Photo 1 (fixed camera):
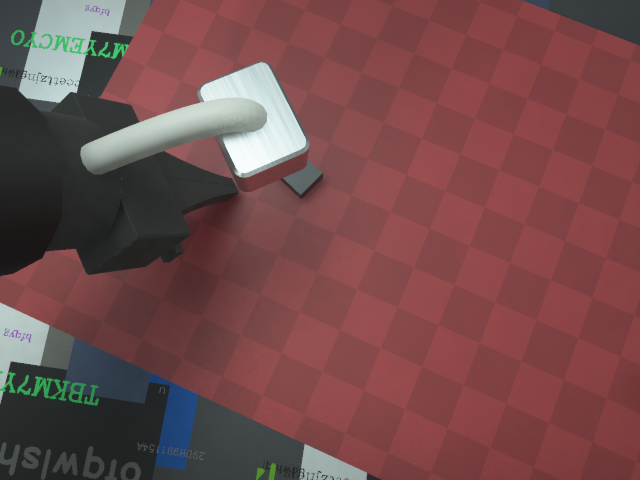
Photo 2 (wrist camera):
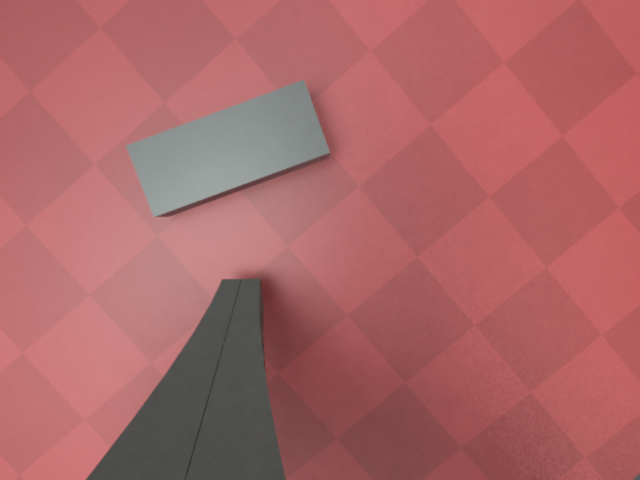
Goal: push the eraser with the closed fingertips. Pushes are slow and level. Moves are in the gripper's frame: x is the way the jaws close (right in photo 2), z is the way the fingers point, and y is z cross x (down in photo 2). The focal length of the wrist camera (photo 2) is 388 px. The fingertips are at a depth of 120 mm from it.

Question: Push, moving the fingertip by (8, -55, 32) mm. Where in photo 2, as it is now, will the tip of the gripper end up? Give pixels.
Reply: (264, 79)

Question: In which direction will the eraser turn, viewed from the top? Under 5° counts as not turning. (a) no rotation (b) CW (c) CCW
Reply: c

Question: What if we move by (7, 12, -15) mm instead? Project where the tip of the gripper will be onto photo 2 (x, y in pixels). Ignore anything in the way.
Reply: (264, 354)
